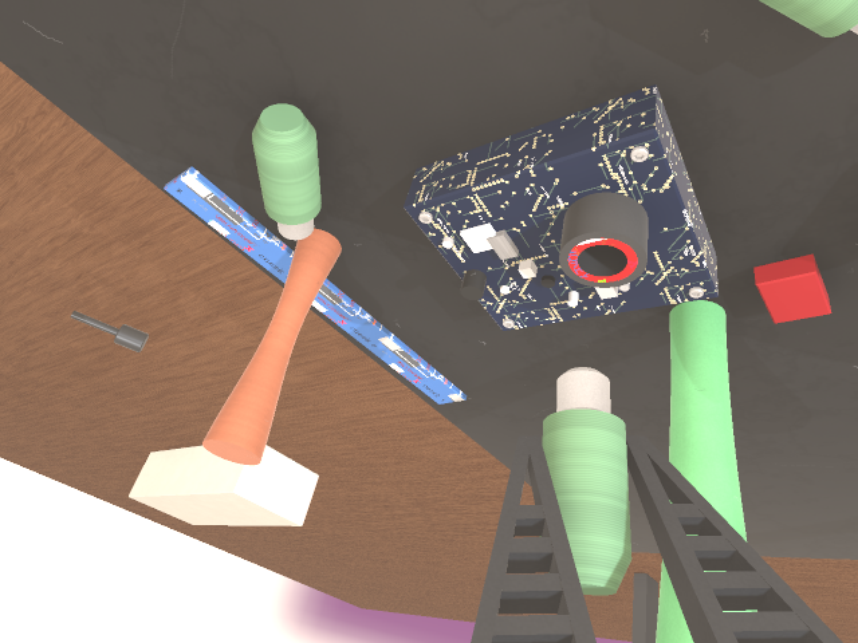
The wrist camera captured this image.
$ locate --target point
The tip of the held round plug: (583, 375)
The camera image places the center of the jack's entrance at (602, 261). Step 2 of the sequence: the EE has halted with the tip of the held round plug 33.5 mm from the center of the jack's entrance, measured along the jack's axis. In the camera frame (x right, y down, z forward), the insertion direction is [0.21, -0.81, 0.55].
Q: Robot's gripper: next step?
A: Swing the held round plug's rear end 5 degrees left and 3 degrees closer to the camera, pivoting on its tip. Shift the held round plug 3 mm right and 7 mm closer to the camera. Then slide it straight in.

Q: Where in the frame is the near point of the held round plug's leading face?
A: (583, 367)

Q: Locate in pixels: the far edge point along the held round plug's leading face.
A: (582, 383)

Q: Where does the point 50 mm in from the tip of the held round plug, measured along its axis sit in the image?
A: (584, 580)

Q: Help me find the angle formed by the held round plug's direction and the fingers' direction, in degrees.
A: 26 degrees

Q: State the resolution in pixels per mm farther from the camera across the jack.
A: 2.4

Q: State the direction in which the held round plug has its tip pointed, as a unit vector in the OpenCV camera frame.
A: [0.12, -0.84, 0.52]

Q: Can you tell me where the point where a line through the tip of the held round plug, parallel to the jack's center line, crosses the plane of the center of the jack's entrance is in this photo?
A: (591, 276)

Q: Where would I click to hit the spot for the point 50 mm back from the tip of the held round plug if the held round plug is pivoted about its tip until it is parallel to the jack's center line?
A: (565, 575)
